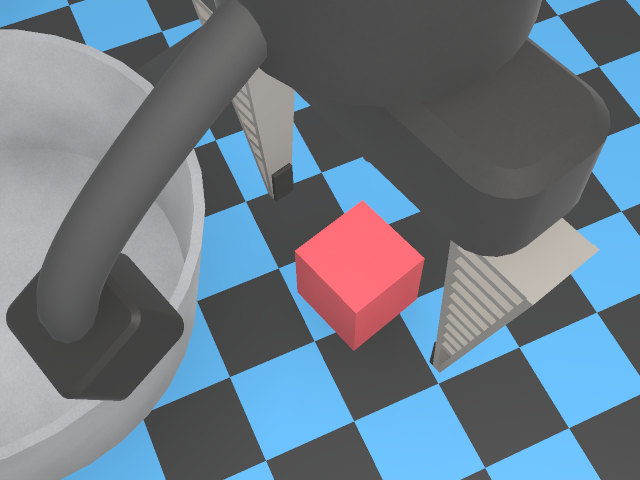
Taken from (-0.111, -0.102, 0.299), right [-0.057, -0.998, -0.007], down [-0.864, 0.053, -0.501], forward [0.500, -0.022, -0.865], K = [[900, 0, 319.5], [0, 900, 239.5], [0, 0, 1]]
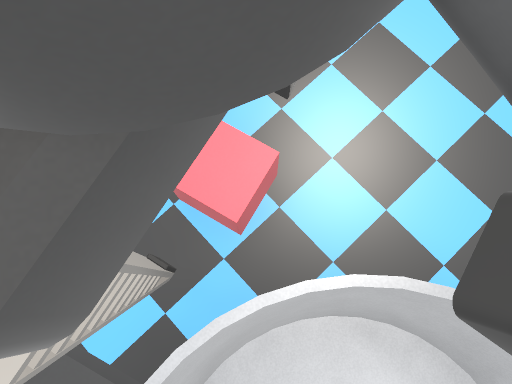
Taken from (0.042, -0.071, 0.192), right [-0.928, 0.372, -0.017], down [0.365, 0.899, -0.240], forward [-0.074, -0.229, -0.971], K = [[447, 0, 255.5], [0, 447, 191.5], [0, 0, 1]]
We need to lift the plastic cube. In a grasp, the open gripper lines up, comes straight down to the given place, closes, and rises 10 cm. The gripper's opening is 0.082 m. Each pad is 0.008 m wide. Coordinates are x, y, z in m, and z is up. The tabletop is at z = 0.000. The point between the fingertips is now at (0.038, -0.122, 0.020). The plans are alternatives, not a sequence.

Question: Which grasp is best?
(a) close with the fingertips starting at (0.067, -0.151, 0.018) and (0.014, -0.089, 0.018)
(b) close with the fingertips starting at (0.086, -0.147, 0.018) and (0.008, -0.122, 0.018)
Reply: (a)

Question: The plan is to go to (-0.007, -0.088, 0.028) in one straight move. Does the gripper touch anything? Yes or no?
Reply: Yes

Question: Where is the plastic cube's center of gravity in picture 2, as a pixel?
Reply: (225, 177)

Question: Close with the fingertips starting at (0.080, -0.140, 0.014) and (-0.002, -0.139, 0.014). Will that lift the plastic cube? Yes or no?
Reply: No

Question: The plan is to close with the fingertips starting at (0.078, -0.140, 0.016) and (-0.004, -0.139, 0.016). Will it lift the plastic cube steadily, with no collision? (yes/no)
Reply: no

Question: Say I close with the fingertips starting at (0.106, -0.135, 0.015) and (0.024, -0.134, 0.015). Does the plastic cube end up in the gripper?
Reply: No

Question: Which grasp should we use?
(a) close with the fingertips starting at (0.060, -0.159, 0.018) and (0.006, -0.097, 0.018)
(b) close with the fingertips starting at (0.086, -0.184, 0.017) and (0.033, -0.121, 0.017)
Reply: (a)

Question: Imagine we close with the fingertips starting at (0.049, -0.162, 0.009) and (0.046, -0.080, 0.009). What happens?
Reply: A finger hits the pan on the way in.
